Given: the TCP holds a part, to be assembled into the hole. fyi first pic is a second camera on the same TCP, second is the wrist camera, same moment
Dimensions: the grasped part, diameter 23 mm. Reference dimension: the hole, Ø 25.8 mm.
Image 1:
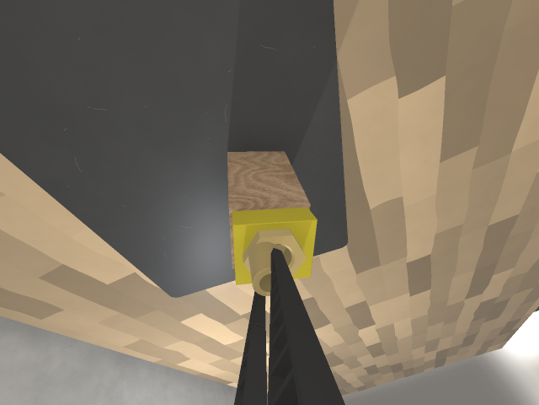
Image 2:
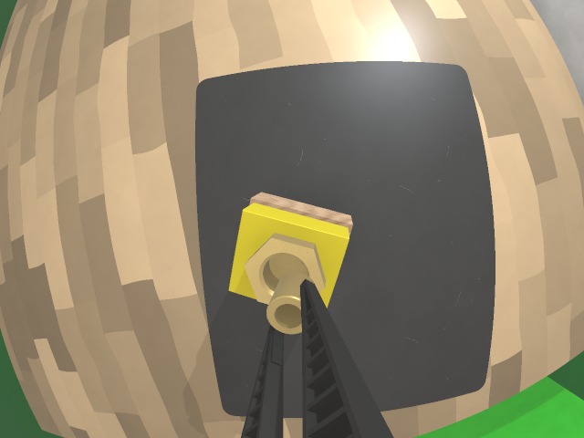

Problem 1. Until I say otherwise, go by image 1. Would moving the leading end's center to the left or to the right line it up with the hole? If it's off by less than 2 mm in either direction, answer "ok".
right
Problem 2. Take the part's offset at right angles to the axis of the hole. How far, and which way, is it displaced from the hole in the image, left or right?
7.2 mm left
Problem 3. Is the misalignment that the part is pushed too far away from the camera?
No
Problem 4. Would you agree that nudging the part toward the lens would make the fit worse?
Yes
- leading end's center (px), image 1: [264, 255]
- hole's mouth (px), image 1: [275, 260]
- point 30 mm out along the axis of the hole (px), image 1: [285, 290]
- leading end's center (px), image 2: [296, 290]
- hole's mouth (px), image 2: [283, 277]
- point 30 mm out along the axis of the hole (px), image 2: [272, 302]
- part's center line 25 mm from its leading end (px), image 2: [289, 313]
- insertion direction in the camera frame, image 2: [0.15, -0.23, 0.96]
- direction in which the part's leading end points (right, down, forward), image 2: [0.15, -0.23, 0.96]
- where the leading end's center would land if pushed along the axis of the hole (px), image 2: [296, 290]
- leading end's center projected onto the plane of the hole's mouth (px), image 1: [264, 255]
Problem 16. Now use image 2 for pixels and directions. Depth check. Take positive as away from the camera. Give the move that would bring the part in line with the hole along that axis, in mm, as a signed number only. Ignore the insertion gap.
-5.4
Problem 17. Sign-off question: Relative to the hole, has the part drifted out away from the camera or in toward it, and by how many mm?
Out away from the camera, 5.4 mm
